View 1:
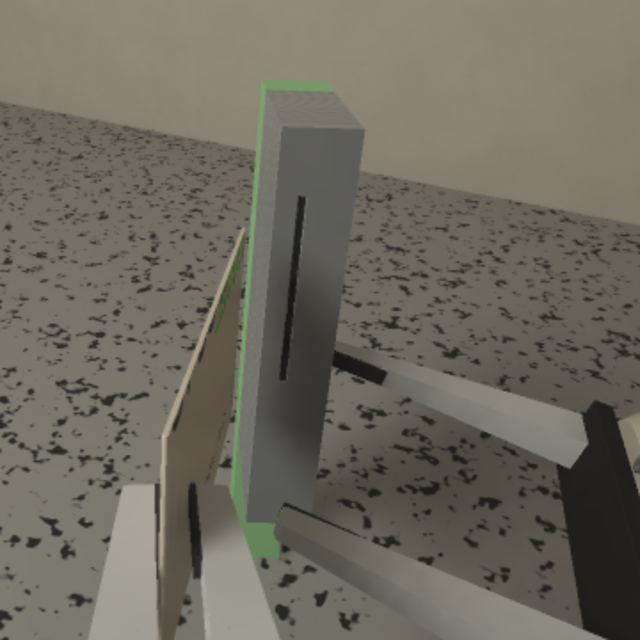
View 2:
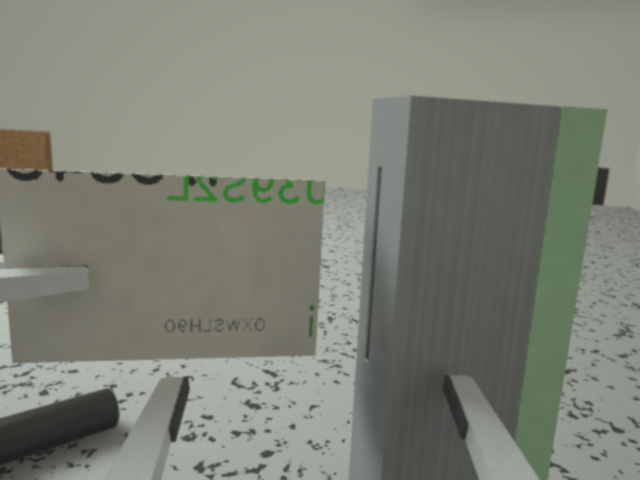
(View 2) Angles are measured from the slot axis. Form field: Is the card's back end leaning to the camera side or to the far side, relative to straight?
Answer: The back end leans 10° to the far side.

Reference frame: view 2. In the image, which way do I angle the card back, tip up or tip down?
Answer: Tip up

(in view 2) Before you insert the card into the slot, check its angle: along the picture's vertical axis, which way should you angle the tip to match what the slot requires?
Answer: Up

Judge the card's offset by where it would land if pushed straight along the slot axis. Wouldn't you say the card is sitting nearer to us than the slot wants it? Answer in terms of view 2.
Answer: No

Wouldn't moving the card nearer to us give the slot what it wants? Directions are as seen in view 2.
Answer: Yes

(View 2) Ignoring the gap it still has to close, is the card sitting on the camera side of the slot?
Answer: No
